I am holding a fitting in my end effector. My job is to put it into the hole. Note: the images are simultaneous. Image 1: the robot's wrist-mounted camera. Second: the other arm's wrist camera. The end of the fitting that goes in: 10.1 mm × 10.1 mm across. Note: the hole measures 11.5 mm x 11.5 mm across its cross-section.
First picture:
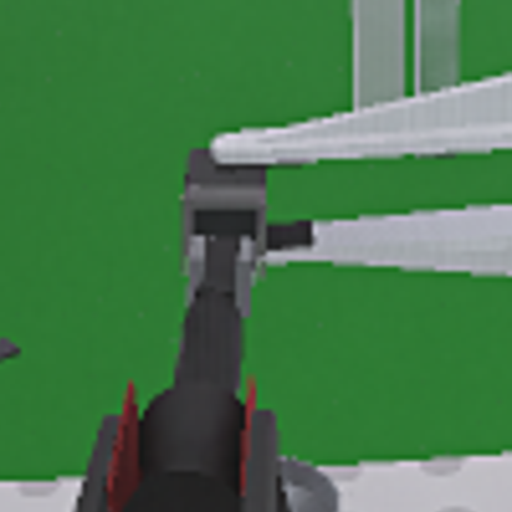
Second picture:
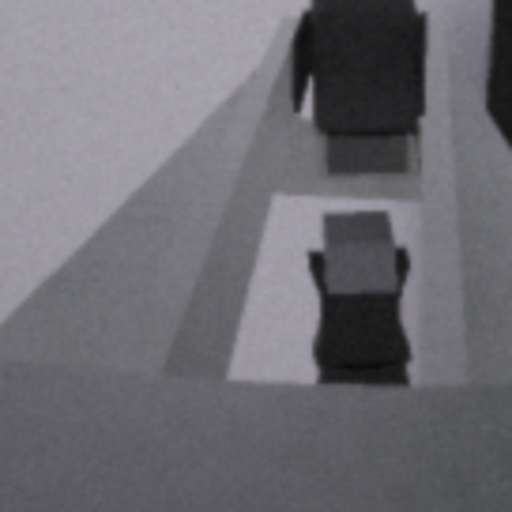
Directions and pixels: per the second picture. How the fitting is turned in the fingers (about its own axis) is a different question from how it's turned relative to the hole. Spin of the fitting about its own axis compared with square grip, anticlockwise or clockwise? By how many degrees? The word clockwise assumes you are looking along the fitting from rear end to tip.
7 degrees clockwise
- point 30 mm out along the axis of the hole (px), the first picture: (219, 326)
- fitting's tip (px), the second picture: (357, 227)
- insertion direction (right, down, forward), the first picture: [-0.17, -0.41, 0.89]
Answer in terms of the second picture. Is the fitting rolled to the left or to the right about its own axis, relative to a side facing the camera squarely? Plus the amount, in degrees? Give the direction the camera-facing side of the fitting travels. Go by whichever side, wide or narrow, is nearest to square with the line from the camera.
4 degrees right
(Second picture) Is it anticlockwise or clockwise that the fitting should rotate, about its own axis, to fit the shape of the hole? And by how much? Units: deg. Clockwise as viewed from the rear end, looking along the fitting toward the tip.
2 degrees anticlockwise
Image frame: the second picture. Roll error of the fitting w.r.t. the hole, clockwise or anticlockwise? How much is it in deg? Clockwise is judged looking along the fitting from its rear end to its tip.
2 degrees clockwise
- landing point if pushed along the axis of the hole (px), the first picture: (224, 233)
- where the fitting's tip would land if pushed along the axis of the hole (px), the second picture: (356, 157)
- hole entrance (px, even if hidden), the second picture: (366, 157)
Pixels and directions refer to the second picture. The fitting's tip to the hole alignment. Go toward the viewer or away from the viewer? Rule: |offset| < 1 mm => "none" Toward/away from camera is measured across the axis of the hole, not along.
none
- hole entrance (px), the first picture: (224, 240)
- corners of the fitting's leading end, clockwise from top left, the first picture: (195, 235), (253, 239), (250, 291), (193, 287)
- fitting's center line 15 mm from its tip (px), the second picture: (360, 309)
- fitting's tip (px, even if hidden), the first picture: (222, 263)
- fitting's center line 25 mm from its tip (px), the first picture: (212, 340)
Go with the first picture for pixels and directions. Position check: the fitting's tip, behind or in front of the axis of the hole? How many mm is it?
1 mm in front
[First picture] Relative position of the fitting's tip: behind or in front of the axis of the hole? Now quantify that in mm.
1 mm in front
